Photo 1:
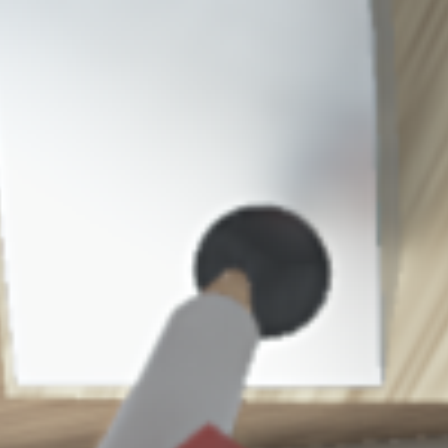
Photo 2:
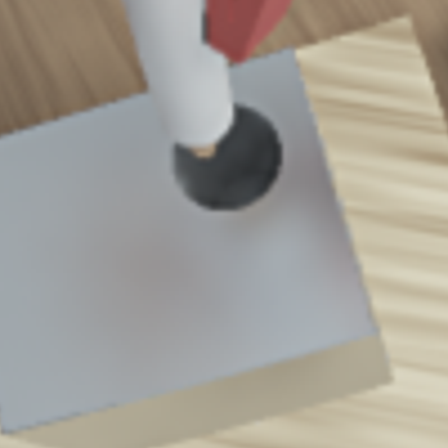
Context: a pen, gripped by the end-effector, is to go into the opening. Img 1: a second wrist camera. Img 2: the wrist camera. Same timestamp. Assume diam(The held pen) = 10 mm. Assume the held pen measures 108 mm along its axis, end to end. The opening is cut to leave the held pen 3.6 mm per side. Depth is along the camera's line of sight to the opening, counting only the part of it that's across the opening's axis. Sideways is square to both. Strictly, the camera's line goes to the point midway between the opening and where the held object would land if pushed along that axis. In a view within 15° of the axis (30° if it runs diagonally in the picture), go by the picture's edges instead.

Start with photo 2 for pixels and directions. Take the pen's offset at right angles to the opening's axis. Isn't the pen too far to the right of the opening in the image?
No
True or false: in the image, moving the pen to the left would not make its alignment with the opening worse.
False
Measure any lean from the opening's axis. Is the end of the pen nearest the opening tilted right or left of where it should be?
left
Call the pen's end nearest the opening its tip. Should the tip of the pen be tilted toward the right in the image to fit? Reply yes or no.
yes
